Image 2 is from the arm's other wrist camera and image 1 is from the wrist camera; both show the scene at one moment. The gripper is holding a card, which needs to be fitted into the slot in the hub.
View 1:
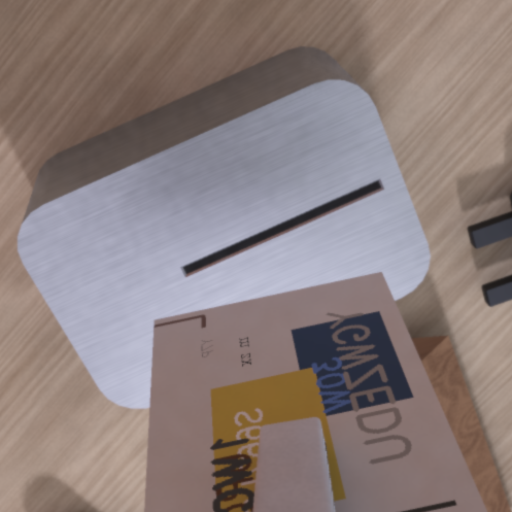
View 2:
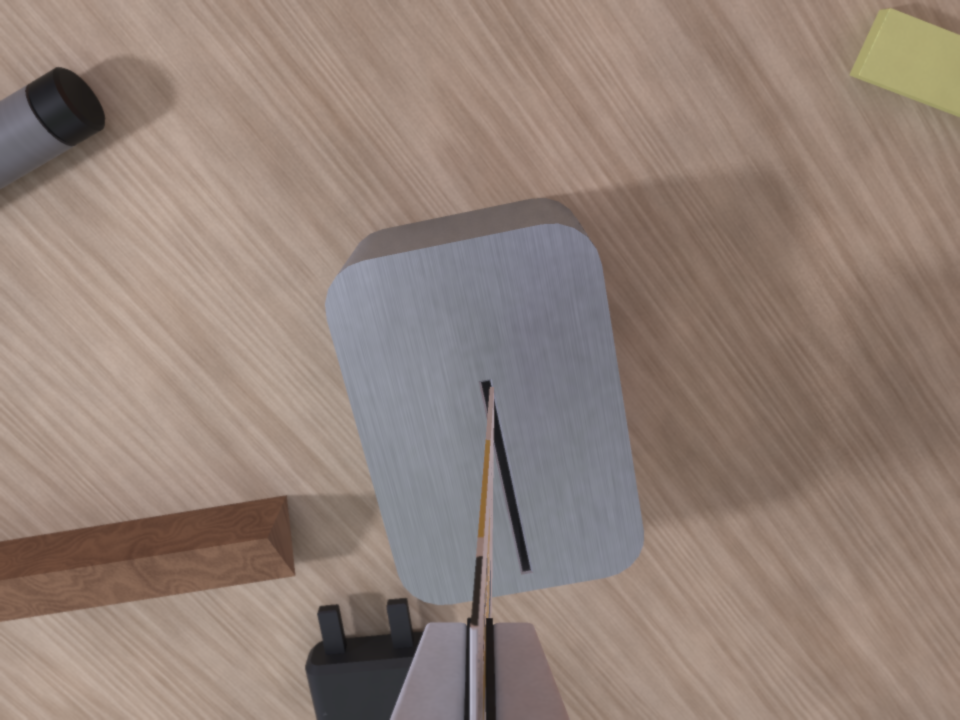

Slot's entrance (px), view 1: (282, 228)
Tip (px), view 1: (268, 296)
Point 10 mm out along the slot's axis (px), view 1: (288, 244)
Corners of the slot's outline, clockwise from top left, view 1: (183, 268), (378, 181), (381, 188), (186, 275)
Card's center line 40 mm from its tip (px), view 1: (288, 408)
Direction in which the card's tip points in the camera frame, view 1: [-0.09, -0.39, 0.91]
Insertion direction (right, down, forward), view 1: [-0.14, -0.35, 0.93]
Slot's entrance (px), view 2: (507, 481)
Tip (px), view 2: (491, 501)
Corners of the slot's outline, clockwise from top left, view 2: (481, 383), (490, 381), (531, 571), (522, 572)
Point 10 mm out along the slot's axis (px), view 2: (508, 500)
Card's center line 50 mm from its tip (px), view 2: (483, 638)
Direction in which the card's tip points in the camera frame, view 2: [0.04, -0.29, 0.96]
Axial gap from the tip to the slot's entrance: 24.8 mm
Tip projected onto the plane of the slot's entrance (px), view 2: (489, 452)
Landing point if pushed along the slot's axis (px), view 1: (254, 250)
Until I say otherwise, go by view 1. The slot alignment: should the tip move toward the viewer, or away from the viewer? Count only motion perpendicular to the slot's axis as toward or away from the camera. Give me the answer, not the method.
Toward
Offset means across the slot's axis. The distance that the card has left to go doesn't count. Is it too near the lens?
No
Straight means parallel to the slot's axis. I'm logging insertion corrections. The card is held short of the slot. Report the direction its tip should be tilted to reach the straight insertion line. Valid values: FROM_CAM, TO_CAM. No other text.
FROM_CAM
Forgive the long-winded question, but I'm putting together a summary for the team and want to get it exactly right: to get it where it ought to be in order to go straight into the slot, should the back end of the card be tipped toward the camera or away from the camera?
Toward
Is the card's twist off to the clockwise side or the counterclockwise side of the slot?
clockwise
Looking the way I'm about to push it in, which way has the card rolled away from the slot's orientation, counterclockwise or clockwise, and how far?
Clockwise, 11.8°.
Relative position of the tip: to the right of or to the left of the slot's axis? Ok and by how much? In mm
Left, 8.6 mm
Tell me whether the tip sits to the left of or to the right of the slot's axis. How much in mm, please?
Left, 8.6 mm
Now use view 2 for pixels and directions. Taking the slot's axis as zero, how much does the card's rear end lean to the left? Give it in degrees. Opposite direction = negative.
2.0
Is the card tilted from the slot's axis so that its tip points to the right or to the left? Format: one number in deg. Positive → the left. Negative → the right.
-2.0
